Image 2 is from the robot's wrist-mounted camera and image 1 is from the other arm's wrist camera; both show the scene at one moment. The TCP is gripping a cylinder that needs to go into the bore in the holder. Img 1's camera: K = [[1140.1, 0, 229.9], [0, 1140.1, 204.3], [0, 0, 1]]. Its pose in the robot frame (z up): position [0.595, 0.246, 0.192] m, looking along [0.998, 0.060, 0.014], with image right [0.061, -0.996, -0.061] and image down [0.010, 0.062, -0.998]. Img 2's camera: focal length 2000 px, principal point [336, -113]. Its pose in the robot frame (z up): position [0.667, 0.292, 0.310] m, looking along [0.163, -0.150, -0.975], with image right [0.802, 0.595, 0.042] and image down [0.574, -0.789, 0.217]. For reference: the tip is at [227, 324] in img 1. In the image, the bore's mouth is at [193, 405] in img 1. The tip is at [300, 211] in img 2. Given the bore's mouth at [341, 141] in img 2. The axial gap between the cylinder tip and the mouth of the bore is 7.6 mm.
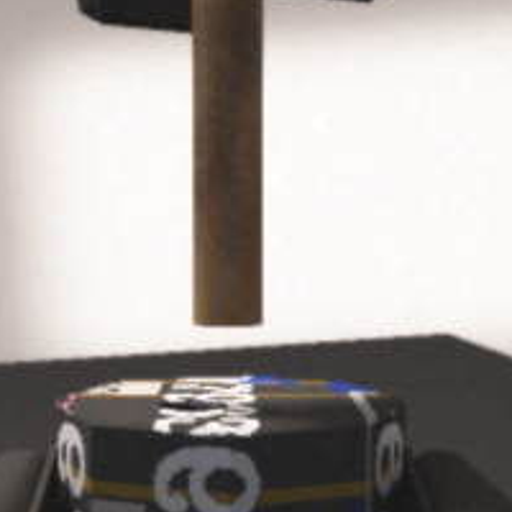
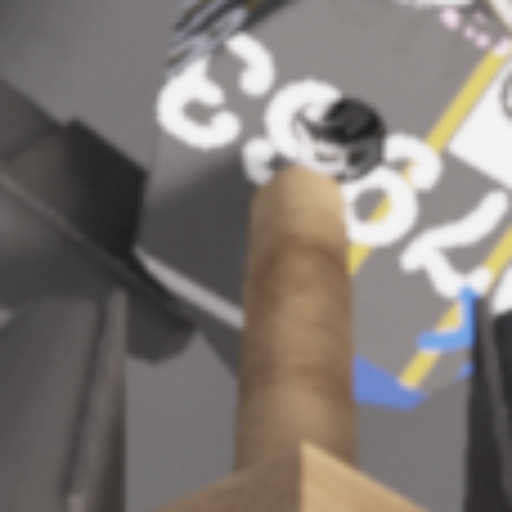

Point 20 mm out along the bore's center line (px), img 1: [193, 188]
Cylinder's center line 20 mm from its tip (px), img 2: [297, 357]
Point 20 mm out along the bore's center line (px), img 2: [345, 268]
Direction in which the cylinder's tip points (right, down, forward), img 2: [-0.01, -0.27, 0.96]
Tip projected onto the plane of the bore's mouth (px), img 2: [300, 166]
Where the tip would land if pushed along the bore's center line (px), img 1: [227, 407]

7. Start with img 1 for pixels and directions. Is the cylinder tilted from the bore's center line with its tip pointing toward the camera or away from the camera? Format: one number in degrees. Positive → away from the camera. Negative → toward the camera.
0.0

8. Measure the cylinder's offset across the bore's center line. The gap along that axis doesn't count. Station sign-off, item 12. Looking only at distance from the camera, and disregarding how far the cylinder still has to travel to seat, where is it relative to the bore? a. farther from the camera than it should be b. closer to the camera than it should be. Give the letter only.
b

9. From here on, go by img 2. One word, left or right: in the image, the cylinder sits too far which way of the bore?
left

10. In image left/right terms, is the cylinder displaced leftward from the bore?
Yes
